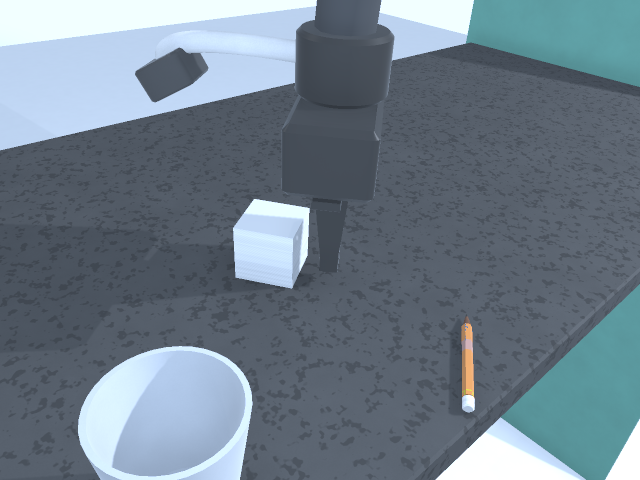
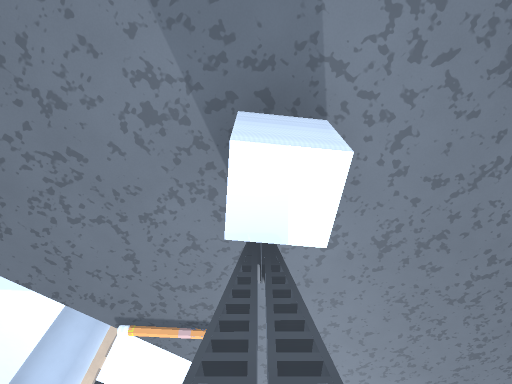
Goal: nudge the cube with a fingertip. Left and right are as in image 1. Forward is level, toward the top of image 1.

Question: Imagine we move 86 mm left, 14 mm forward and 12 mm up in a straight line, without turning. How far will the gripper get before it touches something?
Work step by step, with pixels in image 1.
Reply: Path of the gripper's tip: (329, 265) to (225, 240)
Height above the table: 14 mm to 26 mm
After 16 mm, a finger hits the cube at (303, 218).
Answer: About 16 mm
